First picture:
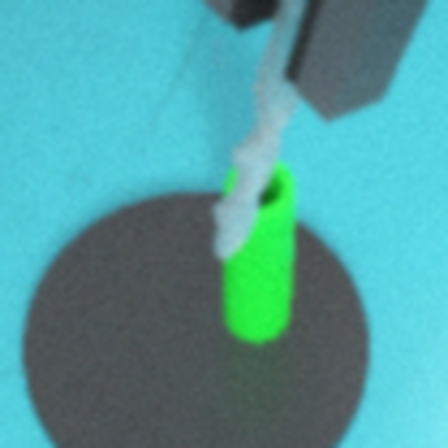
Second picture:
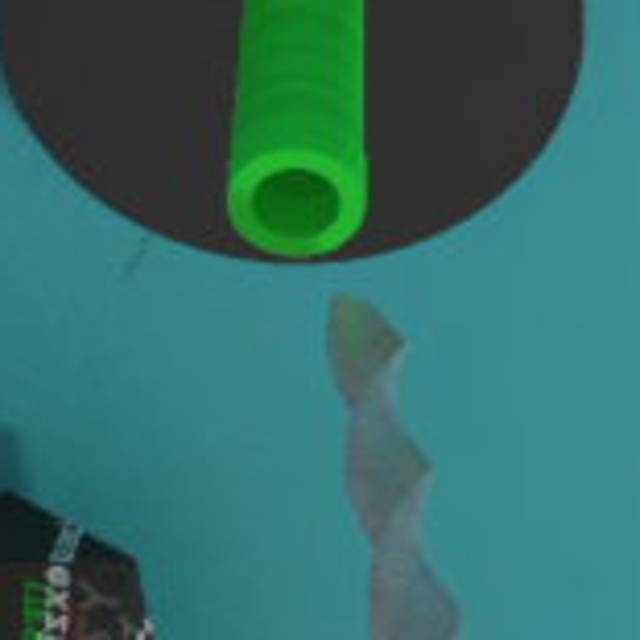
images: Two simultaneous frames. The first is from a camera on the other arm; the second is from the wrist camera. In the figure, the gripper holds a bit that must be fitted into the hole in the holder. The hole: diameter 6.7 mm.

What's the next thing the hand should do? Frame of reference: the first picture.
Tilt the bit's rear end 9.7° left, pivoting on its leading end. Shift the bit 4.8 mm right and 9.7 mm to the far side. Then push it straight in.
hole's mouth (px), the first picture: (260, 187)
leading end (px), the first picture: (225, 240)
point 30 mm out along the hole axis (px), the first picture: (263, 65)
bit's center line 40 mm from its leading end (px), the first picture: (281, 78)
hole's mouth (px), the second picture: (295, 204)
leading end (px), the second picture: (361, 317)
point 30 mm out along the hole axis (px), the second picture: (283, 505)
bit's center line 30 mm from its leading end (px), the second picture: (408, 579)
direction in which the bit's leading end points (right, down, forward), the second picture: [-0.16, -0.54, 0.82]
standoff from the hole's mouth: 1.8 mm
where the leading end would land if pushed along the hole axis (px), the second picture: (361, 301)
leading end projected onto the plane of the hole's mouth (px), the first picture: (225, 247)
